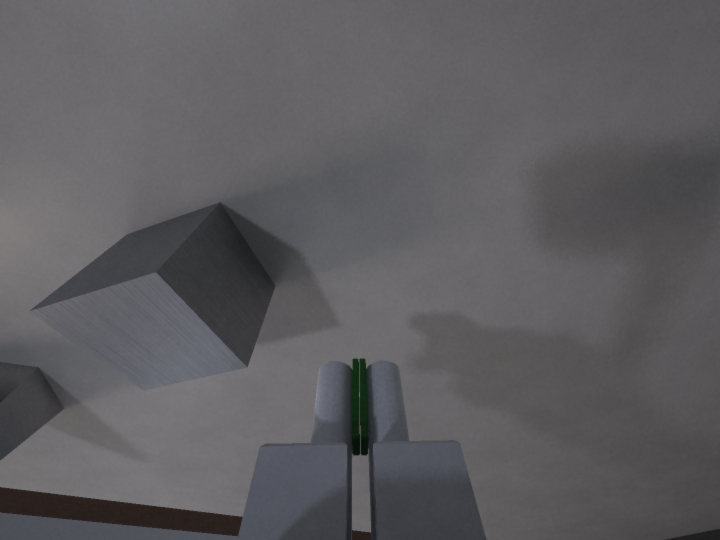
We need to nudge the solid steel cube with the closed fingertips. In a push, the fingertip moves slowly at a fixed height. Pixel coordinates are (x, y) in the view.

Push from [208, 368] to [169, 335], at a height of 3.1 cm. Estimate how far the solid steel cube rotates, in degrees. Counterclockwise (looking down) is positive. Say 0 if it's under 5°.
-20
